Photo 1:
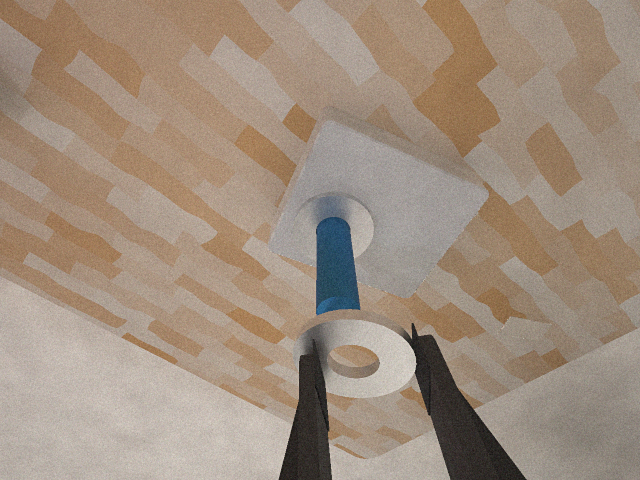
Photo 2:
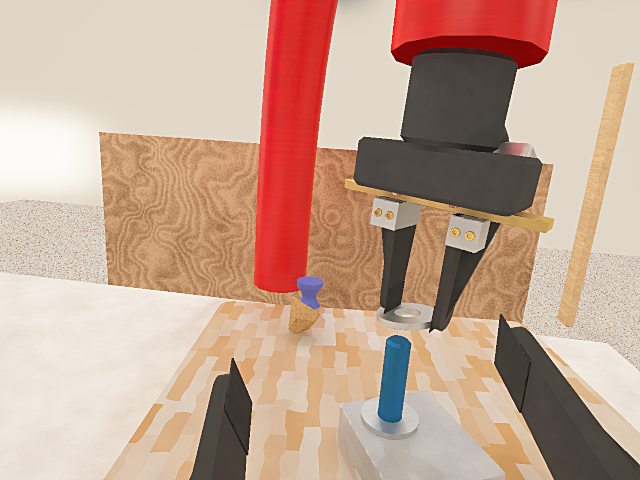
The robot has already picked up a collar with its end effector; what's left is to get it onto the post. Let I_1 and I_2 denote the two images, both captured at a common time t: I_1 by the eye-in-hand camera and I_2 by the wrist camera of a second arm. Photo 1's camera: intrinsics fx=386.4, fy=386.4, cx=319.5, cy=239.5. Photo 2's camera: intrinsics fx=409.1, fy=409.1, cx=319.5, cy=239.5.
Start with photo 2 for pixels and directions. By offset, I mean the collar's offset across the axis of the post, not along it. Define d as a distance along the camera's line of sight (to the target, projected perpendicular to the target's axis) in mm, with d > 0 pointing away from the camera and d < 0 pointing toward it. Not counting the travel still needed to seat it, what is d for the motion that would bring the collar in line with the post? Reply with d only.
1.8
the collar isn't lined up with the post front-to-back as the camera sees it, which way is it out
forward, toward the camera
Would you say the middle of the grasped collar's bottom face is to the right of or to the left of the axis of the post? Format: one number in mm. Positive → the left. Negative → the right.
-3.9
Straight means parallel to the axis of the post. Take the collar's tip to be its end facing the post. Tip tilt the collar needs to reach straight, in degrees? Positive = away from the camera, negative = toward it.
+3°
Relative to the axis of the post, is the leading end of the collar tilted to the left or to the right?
Right
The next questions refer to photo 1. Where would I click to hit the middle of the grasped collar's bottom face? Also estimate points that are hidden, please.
(353, 351)
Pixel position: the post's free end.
(338, 316)
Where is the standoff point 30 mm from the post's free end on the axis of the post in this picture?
(343, 388)
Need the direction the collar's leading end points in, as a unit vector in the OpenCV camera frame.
[0.12, -0.58, 0.81]
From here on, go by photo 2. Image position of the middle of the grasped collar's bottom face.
(407, 319)
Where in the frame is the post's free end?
(398, 339)
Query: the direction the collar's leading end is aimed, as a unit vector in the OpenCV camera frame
[0.04, 0.99, 0.16]
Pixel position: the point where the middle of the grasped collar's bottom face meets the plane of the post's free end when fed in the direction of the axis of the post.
(404, 341)
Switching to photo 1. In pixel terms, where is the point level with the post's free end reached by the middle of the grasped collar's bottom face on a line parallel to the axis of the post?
(350, 315)
